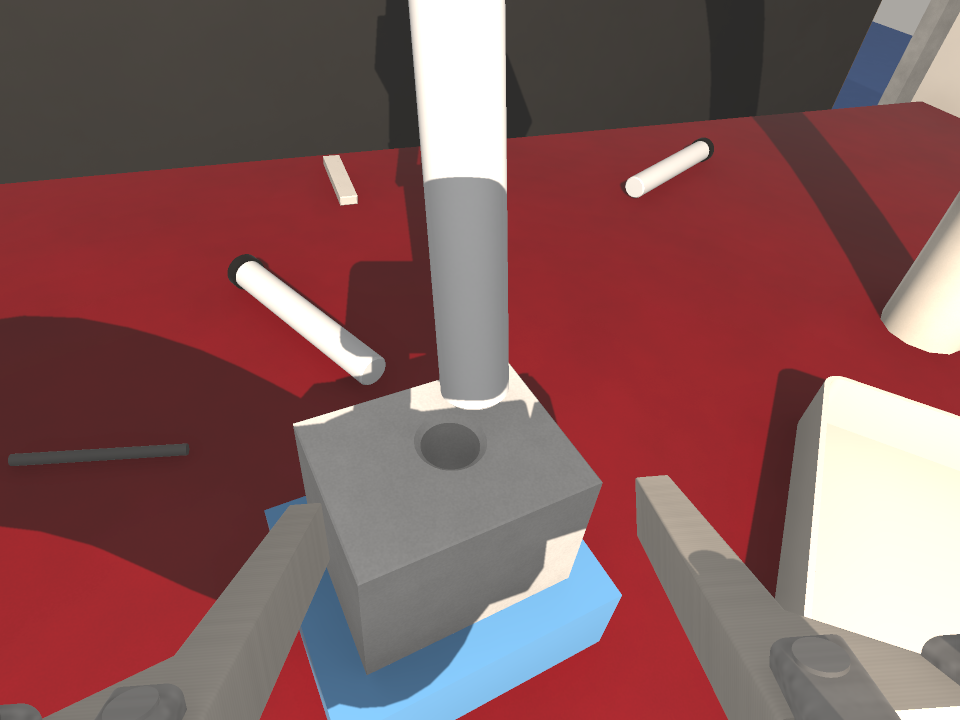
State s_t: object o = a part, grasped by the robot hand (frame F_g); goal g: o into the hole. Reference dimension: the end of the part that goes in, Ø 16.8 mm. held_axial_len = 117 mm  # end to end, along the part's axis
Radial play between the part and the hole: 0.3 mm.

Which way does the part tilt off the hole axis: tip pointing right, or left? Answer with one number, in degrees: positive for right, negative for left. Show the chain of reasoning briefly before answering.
Tip at (474, 391)
50 mm back along its center line: (465, 191)
If it were straight, that would be at (495, 209)
The difference has a component of 31.2 px left
At about 5.06 px/mm, that's 31.2 / 5.06 = 6.2 mm
Its back end leans asin(6.2 / 50) = 7° that way, so its tip points right
So: 7
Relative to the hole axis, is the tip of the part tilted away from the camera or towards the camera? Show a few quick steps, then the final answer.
If it were straight, the part would be seen about 45° from end-on
It's seen about 54° from end-on
Its back end leans 54 - 45 = 9° away from the camera, so its tip points towards the camera
So: towards
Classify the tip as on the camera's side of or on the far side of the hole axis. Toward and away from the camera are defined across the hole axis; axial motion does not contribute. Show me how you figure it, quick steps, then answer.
Tip at (474, 391), hole at (450, 441)
Gap along the axis ≈ 29.4 mm
Pushed straight in, it lands at (466, 465)
Its miss has a component of 22.5 px towards the camera
Scale that way ≈ 2.77 px/mm
Offset = 22.5 / 2.77 = 8.1 mm
So: camera's side
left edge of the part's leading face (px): (444, 391)
